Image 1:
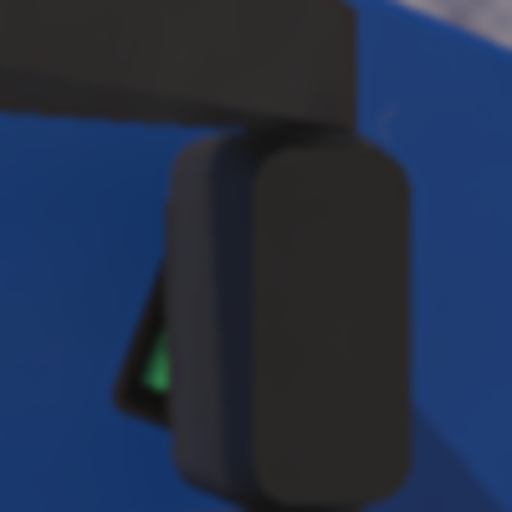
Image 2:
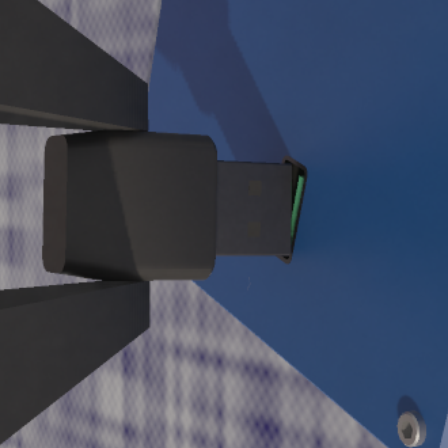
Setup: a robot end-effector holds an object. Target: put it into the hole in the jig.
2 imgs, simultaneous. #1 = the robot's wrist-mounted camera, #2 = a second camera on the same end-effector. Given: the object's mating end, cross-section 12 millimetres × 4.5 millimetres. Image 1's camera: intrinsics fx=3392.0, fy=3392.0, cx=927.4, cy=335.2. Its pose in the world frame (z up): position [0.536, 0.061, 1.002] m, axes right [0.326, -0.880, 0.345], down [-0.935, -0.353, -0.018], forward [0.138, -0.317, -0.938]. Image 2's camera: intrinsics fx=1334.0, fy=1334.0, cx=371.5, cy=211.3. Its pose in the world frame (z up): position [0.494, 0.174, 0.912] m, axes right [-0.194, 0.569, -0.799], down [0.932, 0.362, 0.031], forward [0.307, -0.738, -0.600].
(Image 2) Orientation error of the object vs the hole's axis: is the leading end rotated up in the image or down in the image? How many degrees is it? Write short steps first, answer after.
Leading end at (283, 209)
30 mm back along its center line: (66, 204)
If it were straight, that would be at (70, 217)
The difference has a component of 13.5 px up in the image
At about 8.44 px/mm, that's 13.5 / 8.44 = 1.6 mm
Its tail end leans asin(1.6 / 30) = 3° that way, so its leading end points down in the image
Final answer: 3° down
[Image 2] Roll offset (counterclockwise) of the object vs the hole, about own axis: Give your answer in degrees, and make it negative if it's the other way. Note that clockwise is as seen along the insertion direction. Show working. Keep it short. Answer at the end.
Across its leading end, its midline runs from (282, 255) to (284, 164)
Matched to the hole, that would run from (274, 251) to (293, 166)
So it's rolled about 21° counterclockwise
Final answer: +21
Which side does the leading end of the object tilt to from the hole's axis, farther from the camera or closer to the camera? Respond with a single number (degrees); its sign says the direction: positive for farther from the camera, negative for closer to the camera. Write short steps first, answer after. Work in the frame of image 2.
If it were straight, the object would be seen about 57° from end-on
It's seen about 59° from end-on
Its tail end leans 59 - 57 = 2° farther from the camera, so its leading end points closer to the camera
Final answer: -2
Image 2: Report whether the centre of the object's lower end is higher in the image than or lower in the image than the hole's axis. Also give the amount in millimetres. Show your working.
Leading end at (283, 209), hole at (287, 209)
Gap along the axis ≈ 0.5 mm
Pushed straight in, it lands at (287, 209)
Its miss has a component of 0.0 px down in the image
Scale that way ≈ 7.59 px/mm
Offset = 0.0 / 7.59 = 0.0 mm
Final answer: 0.0 mm
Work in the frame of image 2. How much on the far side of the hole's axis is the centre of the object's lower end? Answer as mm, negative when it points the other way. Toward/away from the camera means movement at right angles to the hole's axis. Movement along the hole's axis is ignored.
0.0
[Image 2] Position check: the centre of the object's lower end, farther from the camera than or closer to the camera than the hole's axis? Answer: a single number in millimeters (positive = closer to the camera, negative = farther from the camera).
0.0
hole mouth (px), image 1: (205, 308)
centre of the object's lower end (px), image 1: (206, 308)
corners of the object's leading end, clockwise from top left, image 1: (163, 197), (247, 197), (248, 418), (164, 419)
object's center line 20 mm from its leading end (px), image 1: (282, 319)
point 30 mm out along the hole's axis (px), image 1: (299, 291)
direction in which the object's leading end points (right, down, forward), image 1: [-0.38, -0.03, 0.92]
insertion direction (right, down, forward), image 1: [-0.35, 0.02, 0.94]
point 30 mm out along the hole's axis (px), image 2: (74, 217)
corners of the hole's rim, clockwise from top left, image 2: (285, 158), (305, 171), (288, 261), (269, 246)
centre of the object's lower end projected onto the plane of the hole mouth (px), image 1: (204, 308)
